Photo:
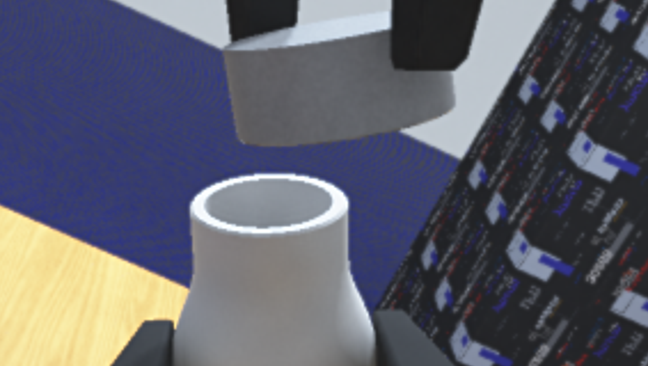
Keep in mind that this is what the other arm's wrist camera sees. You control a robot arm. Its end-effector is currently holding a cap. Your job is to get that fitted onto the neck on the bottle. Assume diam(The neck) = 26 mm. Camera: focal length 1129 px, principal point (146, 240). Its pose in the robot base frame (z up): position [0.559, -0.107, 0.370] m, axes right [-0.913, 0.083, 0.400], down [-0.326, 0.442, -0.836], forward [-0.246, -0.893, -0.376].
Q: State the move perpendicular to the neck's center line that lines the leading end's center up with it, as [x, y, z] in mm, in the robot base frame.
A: [7.3, -17.6, -4.7]

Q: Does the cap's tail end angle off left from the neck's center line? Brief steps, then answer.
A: Leading end at (344, 121)
10 mm back along its center line: (335, 52)
If it were straight, that would be at (344, 53)
The difference has a component of 8.9 px left
At about 7.18 px/mm, that's 8.9 / 7.18 = 1.2 mm
Its tail end leans asin(1.2 / 10) = 7° that way, so its leading end points right
Answer: yes

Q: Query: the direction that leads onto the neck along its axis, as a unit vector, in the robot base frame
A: [-0.47, 0.04, -0.88]

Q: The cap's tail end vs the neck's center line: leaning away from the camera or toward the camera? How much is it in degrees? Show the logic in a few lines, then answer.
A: If it were straight, the cap would be seen about 71° from end-on
It's seen about 80° from end-on
Its tail end leans 80 - 71 = 9° away from the camera, so its leading end points toward the camera
Answer: away, 9°

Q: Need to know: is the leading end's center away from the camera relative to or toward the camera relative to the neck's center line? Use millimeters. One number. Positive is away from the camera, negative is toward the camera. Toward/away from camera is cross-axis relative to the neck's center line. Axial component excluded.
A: -15.6

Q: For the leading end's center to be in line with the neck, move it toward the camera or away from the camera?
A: away
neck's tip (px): (268, 202)
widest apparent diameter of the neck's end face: 151 px
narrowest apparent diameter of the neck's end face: 58 px
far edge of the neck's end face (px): (269, 174)
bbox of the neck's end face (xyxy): [192, 174, 344, 232]
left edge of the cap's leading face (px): (237, 138)
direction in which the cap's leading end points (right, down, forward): [0.18, 0.95, 0.24]
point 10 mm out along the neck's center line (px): (266, 144)
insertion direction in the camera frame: [0.08, 0.91, 0.41]

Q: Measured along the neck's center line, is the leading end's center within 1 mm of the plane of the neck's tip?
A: no
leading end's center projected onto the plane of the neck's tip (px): (345, 239)
